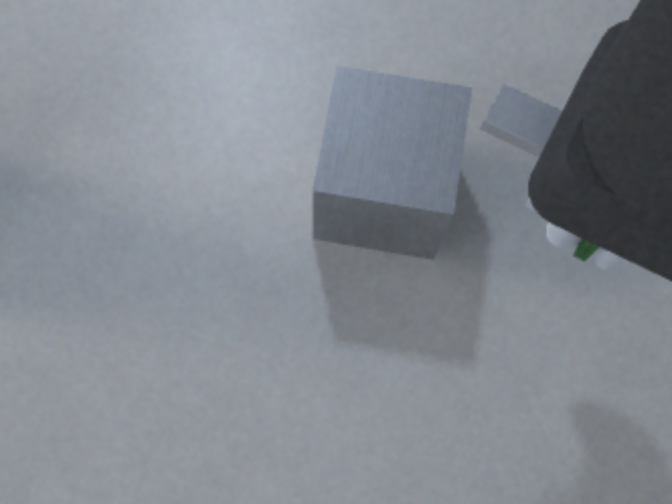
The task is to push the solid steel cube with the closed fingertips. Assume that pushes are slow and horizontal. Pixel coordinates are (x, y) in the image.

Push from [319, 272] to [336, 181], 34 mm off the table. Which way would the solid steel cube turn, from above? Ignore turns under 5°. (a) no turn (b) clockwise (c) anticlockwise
b
